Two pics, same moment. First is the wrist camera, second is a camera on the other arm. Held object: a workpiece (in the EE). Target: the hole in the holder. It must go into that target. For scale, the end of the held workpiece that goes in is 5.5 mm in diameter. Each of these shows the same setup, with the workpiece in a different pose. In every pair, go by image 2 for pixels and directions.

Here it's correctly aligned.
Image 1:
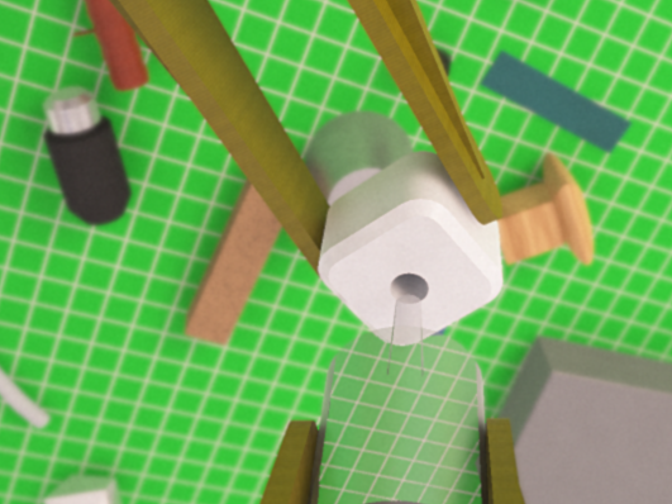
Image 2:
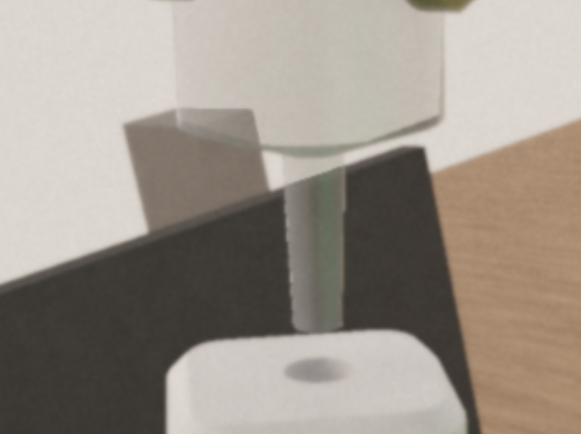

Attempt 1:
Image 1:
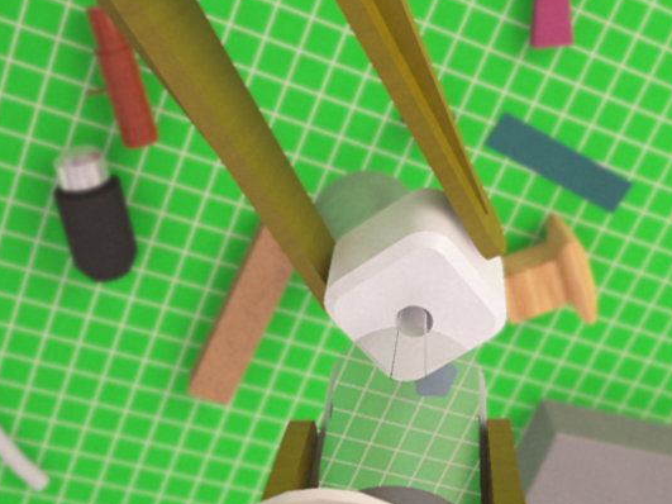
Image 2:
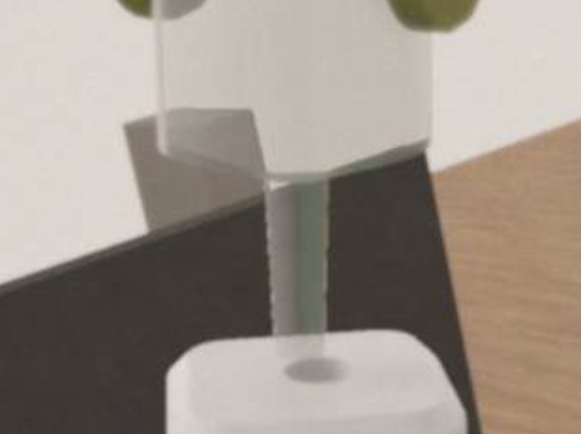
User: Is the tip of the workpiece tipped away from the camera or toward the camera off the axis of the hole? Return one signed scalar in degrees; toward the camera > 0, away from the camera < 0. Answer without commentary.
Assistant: -0.3
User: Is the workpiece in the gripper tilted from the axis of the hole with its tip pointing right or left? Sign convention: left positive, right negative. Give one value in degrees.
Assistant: 0.7
